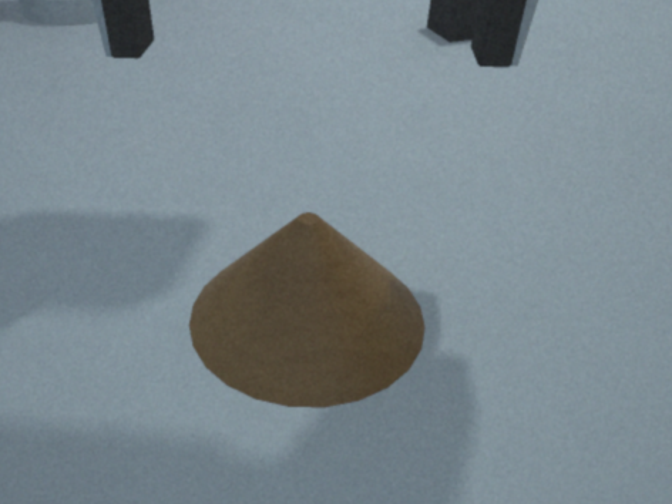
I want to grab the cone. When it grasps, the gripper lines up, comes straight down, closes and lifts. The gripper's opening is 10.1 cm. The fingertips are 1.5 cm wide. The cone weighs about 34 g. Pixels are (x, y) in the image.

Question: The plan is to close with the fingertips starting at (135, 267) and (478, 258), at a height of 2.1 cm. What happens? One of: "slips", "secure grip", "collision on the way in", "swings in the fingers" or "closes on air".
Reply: slips
